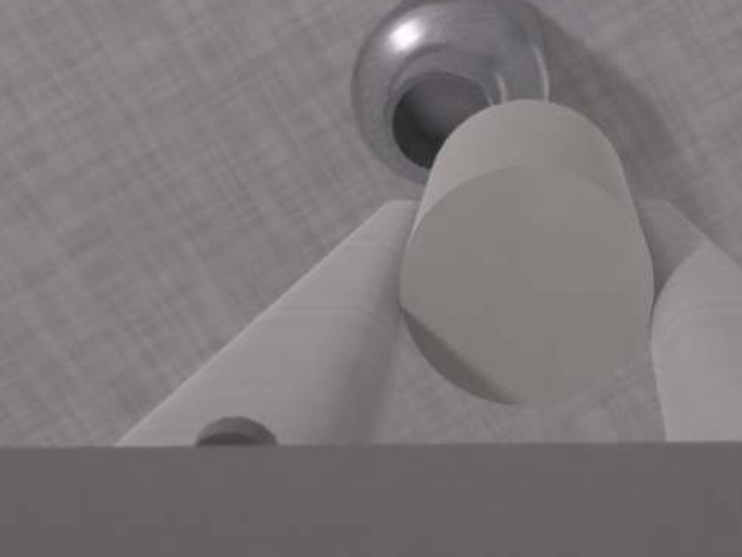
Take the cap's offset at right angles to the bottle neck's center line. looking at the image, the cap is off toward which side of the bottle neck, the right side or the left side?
the right side

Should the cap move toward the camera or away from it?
away

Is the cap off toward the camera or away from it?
toward

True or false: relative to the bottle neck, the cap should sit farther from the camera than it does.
True
